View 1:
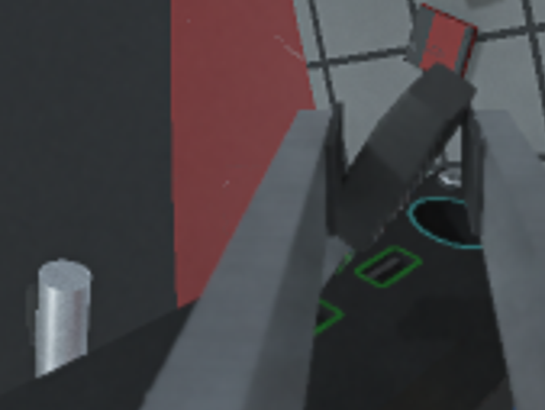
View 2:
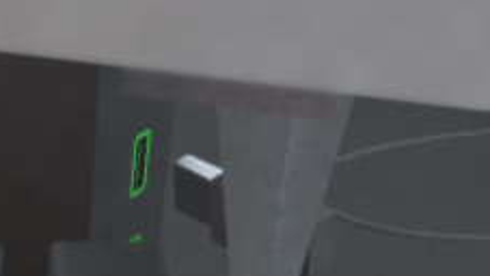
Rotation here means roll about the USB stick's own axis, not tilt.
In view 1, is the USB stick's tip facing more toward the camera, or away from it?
away
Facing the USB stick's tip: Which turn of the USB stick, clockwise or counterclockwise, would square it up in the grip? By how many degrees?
clockwise, 25.0 degrees
